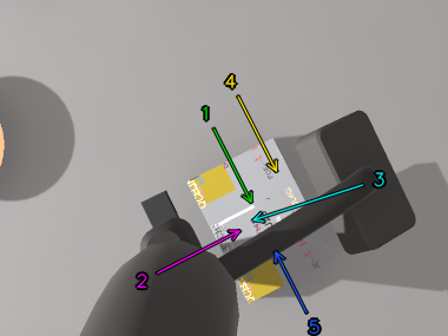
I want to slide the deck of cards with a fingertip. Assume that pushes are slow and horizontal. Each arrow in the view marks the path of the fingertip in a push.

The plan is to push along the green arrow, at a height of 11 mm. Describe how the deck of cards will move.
It slides along with almost no turn.
